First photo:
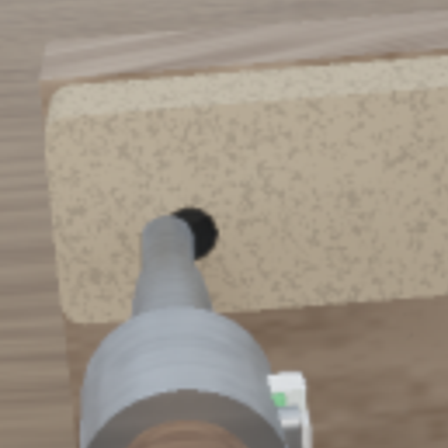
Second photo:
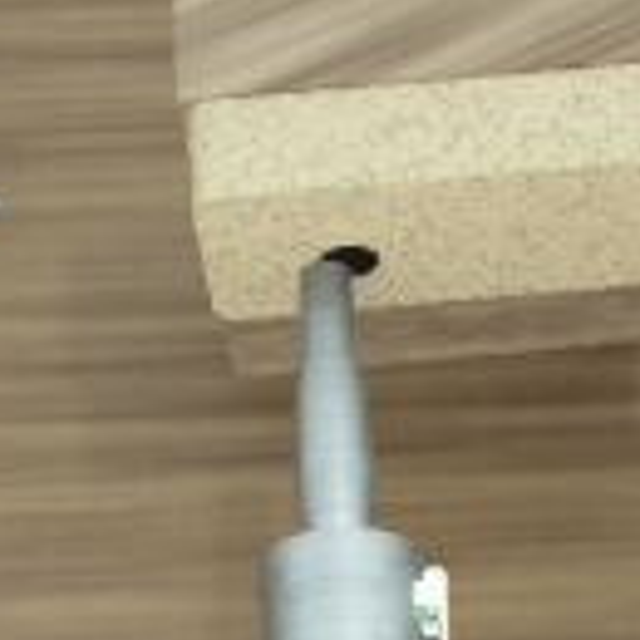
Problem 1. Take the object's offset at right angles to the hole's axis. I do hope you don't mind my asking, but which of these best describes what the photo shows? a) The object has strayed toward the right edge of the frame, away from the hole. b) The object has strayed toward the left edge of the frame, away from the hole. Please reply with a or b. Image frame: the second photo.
b

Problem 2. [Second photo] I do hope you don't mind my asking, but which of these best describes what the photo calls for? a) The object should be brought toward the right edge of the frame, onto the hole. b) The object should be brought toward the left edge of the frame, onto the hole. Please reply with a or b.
a

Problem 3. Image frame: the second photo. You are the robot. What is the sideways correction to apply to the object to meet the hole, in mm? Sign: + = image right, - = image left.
+2.7 mm
